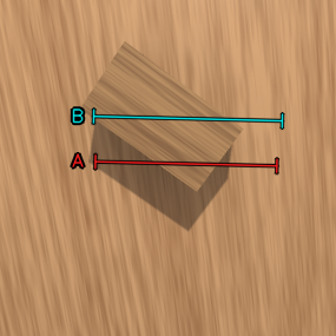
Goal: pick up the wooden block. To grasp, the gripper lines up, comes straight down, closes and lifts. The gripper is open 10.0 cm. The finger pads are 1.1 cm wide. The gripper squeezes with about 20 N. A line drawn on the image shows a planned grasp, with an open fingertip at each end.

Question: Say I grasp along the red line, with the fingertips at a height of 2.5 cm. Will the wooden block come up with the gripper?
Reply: No
